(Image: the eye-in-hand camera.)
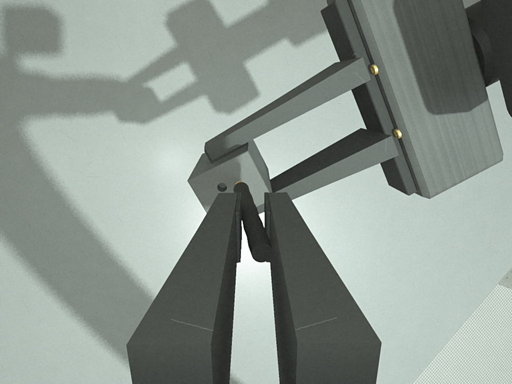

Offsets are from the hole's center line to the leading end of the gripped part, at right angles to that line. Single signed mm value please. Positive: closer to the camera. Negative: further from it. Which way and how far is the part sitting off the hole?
3.1
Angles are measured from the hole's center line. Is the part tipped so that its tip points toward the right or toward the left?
Its tip points toward the left.
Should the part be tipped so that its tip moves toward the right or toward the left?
Its tip should move toward the right.
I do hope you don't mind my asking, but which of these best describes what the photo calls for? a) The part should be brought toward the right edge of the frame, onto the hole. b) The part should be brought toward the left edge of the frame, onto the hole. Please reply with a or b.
b
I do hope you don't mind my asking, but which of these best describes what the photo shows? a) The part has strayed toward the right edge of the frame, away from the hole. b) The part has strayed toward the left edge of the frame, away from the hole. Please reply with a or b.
a
